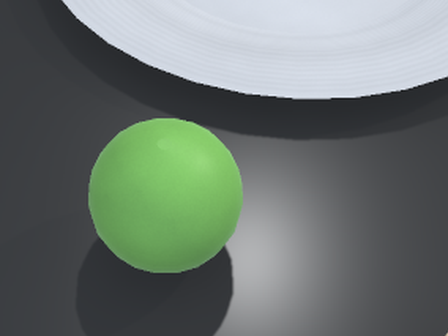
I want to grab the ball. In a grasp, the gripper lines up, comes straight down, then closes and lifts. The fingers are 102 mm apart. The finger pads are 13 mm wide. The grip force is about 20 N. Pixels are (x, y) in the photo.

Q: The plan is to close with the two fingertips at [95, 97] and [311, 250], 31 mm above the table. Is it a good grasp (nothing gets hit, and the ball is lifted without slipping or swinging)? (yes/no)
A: yes
